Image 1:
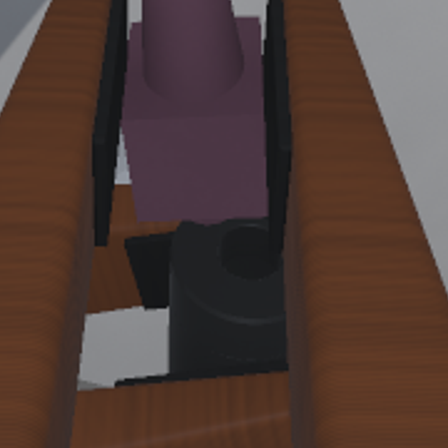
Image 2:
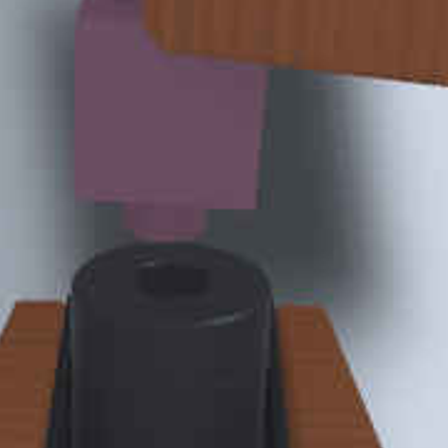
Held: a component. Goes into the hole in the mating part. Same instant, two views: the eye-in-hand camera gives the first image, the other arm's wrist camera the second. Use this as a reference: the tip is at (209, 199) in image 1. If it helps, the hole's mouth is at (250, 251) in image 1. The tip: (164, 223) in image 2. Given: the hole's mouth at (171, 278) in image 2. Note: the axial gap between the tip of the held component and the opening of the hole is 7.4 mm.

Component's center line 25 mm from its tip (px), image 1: (189, 29)
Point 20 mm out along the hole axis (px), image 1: (260, 121)
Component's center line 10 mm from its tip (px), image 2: (170, 114)
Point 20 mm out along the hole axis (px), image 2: (177, 64)
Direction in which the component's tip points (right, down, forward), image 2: [-0.05, 0.91, 0.42]
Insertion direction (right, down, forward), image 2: [-0.03, 0.95, 0.31]
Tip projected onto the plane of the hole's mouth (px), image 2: (162, 302)
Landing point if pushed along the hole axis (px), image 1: (207, 244)
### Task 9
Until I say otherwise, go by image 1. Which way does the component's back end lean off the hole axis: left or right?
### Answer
Left
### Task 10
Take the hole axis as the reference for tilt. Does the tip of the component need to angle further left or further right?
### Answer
Further left
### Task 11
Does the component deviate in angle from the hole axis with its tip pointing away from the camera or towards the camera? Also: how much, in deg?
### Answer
Away, 2.1 degrees
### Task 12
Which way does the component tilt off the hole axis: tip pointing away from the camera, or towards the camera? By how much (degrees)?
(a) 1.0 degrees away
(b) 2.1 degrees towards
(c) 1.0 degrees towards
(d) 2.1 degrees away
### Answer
d
